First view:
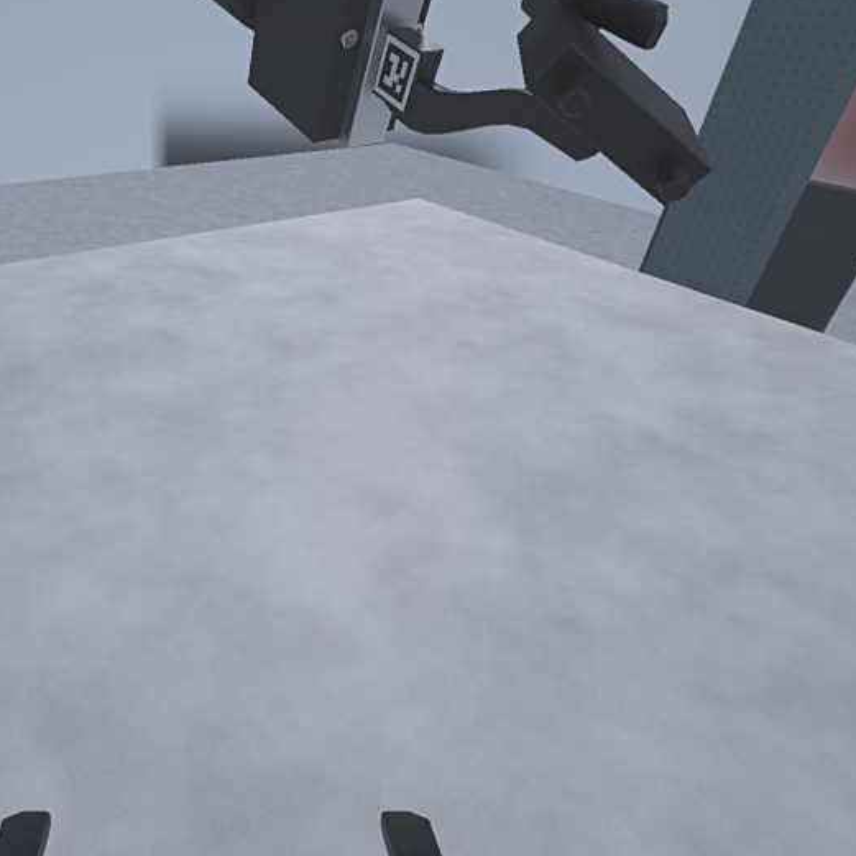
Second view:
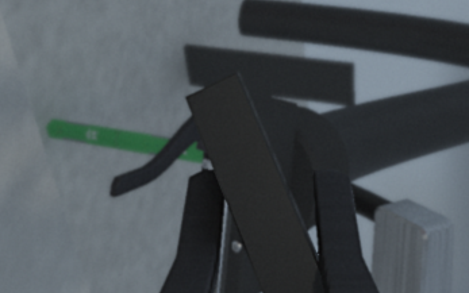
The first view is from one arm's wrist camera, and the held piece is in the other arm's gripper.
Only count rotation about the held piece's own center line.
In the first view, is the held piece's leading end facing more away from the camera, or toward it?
toward

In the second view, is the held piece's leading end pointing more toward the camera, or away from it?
away

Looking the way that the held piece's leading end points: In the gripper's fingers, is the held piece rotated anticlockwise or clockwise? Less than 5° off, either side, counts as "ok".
anticlockwise

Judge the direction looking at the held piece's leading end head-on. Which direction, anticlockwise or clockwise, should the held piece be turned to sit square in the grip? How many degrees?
anticlockwise, 25°
